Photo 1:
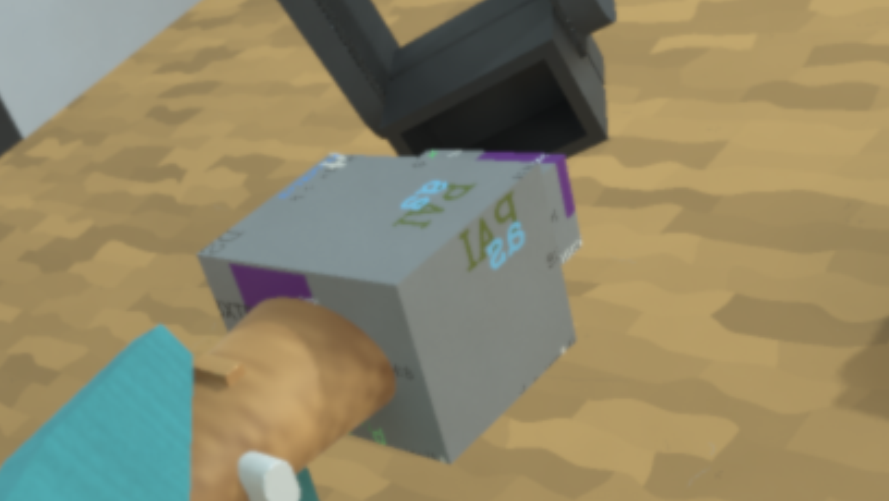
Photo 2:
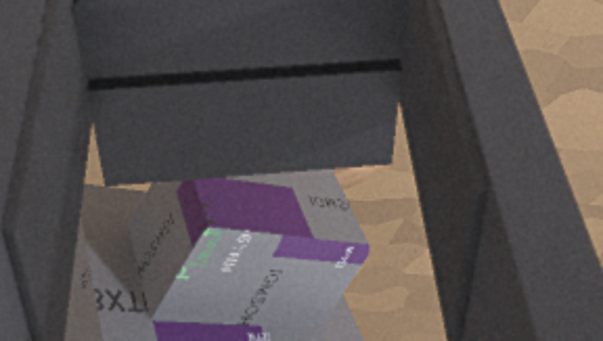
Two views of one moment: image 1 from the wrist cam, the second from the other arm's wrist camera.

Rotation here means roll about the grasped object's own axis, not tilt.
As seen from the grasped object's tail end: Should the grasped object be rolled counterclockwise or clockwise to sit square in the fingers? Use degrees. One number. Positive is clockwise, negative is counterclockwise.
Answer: -6

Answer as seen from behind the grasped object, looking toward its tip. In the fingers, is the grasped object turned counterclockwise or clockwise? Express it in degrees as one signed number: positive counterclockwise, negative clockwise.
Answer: -6

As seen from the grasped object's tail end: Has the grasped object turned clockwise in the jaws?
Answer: yes
